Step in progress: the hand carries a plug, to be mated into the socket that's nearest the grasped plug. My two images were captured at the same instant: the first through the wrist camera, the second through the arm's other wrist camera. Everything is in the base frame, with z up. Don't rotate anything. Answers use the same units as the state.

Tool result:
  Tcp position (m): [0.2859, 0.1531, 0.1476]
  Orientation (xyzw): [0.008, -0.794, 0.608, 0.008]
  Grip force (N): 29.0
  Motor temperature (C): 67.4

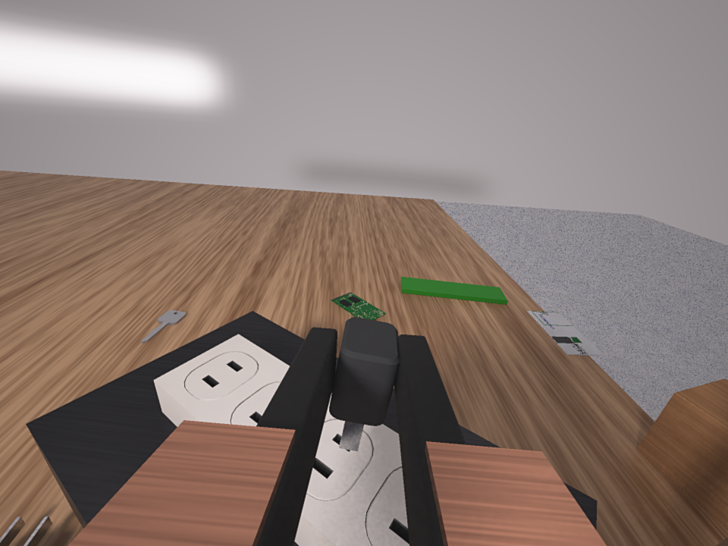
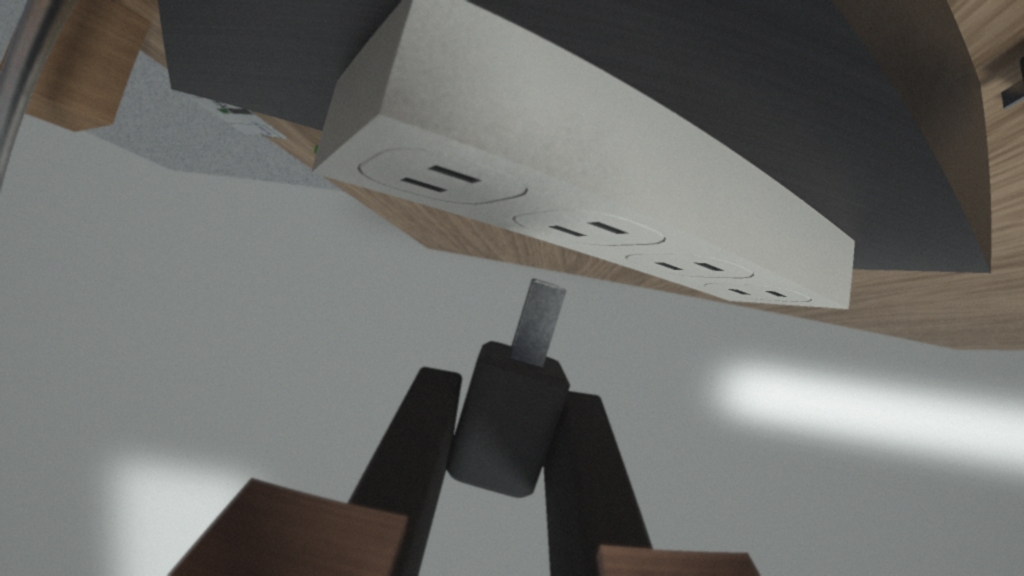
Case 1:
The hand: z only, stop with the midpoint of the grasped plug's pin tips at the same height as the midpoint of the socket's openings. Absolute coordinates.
[0.2859, 0.1531, 0.1355]
